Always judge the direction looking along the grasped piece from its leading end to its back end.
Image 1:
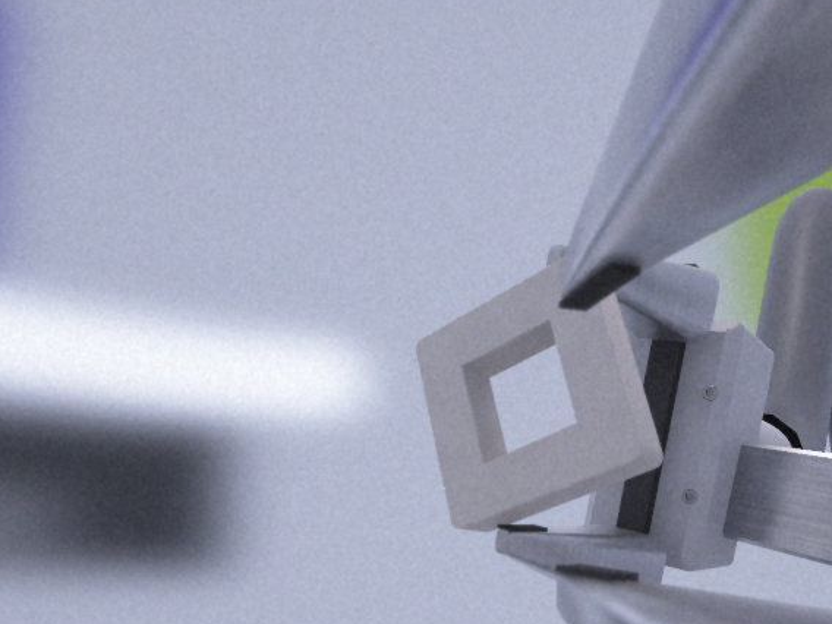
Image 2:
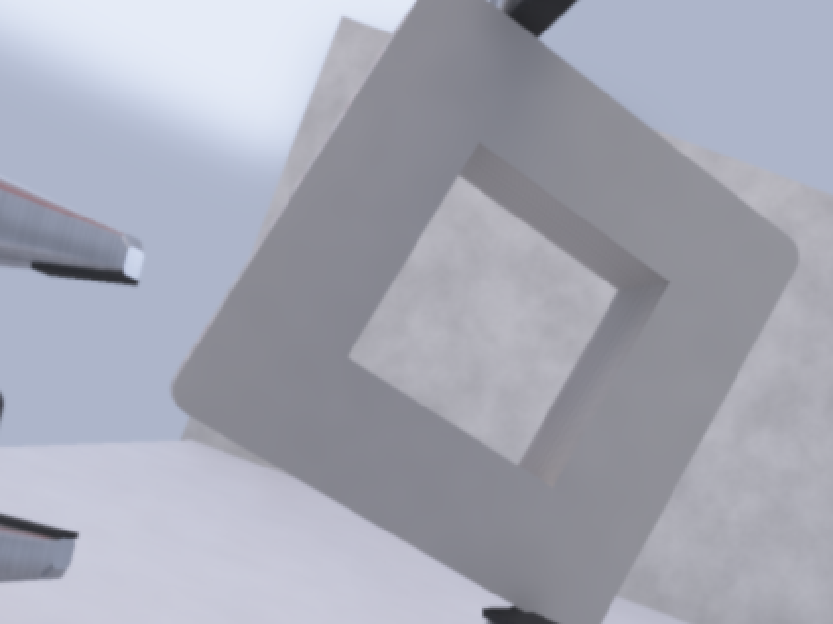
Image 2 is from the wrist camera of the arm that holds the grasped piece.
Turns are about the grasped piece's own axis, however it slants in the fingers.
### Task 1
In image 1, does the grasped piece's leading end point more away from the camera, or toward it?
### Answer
Toward
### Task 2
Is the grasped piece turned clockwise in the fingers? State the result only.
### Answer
No
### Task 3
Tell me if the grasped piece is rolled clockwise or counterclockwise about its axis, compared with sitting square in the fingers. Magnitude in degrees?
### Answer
Counterclockwise, 30°
